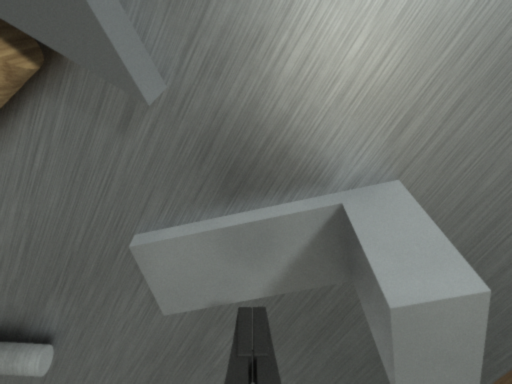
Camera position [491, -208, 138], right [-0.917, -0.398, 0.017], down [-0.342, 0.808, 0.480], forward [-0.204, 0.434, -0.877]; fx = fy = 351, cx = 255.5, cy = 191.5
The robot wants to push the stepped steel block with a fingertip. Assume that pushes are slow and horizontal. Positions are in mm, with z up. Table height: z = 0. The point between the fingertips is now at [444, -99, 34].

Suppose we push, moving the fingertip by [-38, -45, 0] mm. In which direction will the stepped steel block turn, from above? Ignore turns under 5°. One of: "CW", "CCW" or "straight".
straight
